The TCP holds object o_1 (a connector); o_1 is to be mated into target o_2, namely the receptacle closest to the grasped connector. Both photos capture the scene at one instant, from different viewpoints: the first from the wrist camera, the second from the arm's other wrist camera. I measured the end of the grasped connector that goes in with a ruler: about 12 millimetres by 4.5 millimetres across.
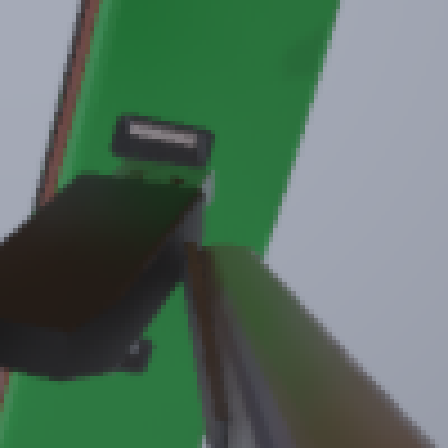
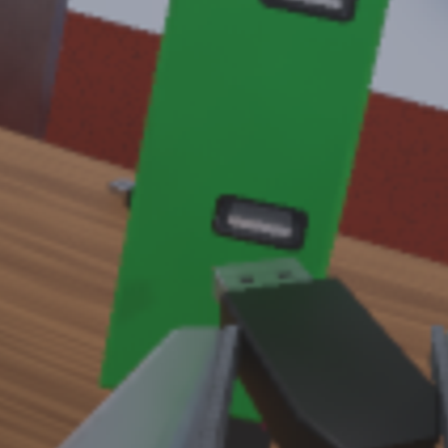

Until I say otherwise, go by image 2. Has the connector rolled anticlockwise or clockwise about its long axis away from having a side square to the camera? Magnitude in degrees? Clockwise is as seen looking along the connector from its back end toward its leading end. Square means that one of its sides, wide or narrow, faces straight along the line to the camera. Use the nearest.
31.1° clockwise

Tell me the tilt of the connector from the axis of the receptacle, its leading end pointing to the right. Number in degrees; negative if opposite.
-20.4

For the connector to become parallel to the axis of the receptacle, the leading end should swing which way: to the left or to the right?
right

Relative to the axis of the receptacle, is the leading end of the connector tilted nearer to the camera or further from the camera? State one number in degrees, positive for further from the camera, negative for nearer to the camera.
-0.5

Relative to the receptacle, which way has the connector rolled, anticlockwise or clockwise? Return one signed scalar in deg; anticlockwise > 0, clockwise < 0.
12.1
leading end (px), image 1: x=168, y=179
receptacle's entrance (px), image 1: x=162, y=143
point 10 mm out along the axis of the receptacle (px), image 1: x=166, y=171
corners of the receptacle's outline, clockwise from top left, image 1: x=123, y=118, x=209, y=135, x=200, y=167, x=115, y=151
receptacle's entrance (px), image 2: x=260, y=222
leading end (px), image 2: x=253, y=275
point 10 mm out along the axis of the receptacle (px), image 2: x=256, y=244
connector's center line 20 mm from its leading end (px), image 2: x=299, y=339
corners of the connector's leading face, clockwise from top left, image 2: x=211, y=265, x=295, y=255, x=294, y=284, x=212, y=295
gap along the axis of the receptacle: 17.3 mm
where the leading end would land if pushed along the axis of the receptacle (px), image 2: x=261, y=236
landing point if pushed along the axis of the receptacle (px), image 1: x=161, y=129
